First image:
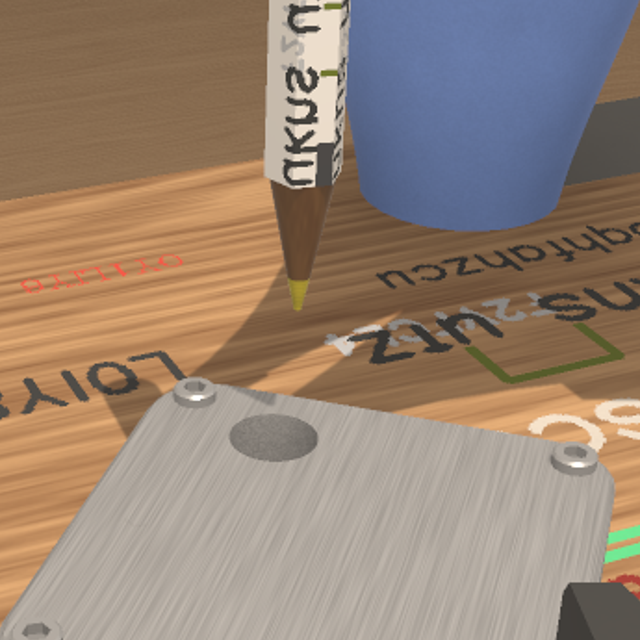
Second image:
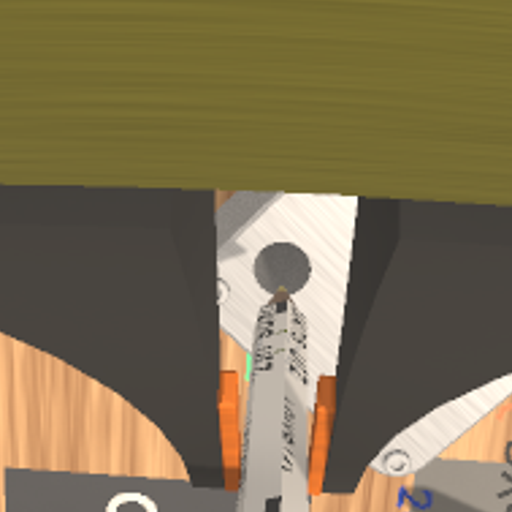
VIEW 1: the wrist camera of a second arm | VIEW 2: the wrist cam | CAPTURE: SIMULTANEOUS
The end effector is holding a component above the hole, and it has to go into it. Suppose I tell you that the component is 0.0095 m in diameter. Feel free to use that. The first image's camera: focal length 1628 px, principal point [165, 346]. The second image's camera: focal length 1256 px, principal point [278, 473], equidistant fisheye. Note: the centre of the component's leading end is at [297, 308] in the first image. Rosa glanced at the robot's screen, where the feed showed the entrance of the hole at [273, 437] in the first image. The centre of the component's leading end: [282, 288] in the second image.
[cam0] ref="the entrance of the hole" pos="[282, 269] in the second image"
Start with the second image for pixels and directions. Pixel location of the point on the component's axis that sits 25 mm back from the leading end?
[279, 340]
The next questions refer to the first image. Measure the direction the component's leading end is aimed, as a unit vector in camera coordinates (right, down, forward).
[0.00, 0.87, 0.49]
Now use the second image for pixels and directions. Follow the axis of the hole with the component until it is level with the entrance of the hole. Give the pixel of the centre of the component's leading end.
[283, 256]
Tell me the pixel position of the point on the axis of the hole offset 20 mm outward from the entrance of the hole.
[280, 305]
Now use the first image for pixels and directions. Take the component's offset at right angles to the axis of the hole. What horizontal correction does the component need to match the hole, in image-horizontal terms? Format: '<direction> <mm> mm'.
left 2.3 mm
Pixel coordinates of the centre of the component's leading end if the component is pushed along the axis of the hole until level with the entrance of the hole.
[292, 433]
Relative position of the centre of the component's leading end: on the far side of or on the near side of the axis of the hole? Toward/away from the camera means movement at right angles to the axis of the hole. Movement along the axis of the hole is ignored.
Far side
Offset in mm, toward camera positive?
-1.1 mm
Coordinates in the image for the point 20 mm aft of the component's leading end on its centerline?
[303, 158]
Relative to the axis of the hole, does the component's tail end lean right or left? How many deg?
0°
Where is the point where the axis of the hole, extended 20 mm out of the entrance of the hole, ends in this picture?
[278, 299]
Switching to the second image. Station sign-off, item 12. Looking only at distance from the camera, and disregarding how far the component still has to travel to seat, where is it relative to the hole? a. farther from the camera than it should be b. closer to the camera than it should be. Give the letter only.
b
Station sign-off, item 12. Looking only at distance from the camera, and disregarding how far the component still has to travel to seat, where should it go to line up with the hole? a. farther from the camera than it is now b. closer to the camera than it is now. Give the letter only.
a
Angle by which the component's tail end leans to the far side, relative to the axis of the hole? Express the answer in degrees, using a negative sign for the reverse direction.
0
